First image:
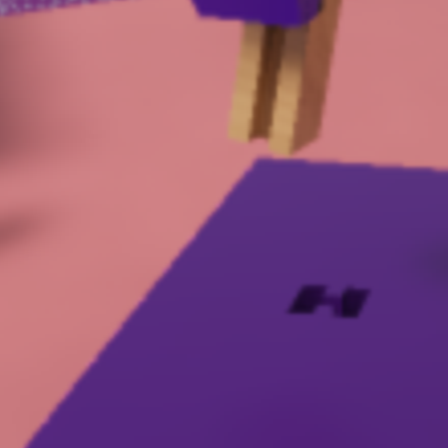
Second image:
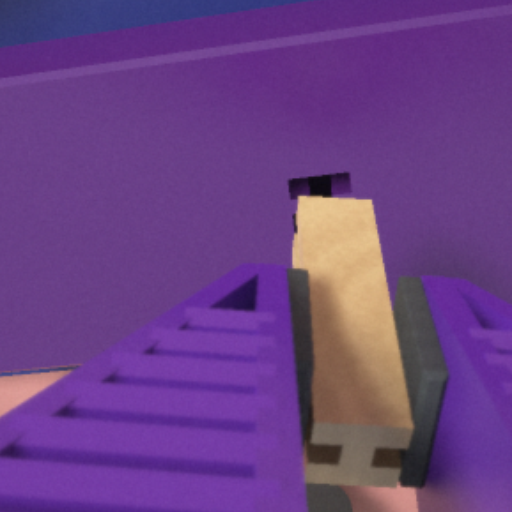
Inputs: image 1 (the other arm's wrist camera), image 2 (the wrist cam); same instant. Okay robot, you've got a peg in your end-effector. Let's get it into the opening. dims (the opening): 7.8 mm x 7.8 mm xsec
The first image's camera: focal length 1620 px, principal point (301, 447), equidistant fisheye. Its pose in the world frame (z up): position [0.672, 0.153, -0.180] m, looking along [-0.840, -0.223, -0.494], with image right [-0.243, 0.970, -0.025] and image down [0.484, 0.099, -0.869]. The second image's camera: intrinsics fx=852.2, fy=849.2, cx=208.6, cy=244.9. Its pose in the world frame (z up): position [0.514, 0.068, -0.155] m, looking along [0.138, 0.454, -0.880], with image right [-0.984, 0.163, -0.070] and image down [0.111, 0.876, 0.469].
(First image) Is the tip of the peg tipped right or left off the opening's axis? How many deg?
left, 10°

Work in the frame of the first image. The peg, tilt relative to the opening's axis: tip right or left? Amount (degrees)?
left, 10°

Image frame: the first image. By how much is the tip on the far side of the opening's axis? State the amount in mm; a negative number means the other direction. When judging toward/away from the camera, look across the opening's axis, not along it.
2.2

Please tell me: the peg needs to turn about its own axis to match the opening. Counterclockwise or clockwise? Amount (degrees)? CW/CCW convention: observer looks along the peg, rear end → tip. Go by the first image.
counterclockwise, 12°

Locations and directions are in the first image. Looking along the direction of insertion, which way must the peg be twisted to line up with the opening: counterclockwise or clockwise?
counterclockwise

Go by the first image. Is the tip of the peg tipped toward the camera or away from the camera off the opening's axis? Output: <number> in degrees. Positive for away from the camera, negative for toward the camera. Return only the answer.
3
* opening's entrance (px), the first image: (329, 300)
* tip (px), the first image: (273, 137)
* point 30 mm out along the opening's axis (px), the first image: (324, 37)
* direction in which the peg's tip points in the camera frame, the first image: [-0.15, 0.84, 0.53]
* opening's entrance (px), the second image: (321, 203)
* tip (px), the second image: (330, 226)
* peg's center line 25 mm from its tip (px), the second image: (351, 411)
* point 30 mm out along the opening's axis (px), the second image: (336, 337)
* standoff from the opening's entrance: 18.4 mm
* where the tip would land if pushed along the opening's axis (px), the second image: (322, 159)
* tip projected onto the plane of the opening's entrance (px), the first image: (278, 294)
